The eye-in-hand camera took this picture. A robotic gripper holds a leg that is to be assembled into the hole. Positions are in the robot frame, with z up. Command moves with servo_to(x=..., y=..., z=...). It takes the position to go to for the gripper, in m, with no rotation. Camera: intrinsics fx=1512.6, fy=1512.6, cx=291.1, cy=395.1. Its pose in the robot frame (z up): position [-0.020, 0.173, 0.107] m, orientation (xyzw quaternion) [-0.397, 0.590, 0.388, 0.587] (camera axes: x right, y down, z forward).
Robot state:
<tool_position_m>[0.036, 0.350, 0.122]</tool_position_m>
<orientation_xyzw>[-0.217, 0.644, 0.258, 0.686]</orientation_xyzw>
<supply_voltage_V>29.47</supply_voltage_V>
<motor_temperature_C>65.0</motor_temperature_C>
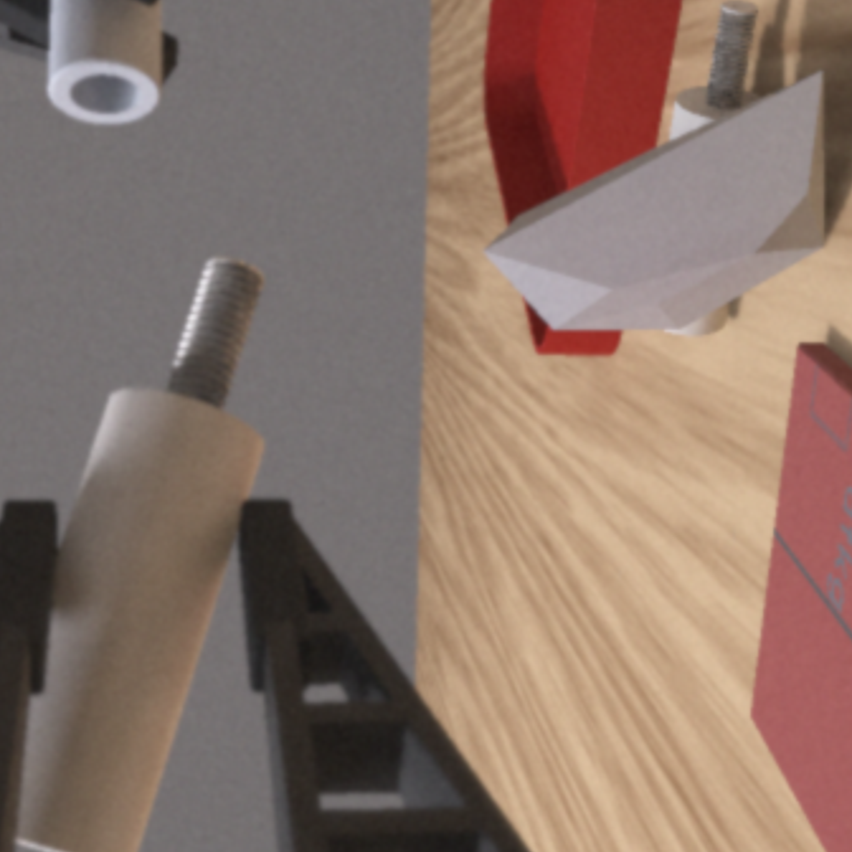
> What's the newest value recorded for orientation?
[-0.217, 0.644, 0.258, 0.686]
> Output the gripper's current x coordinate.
0.036
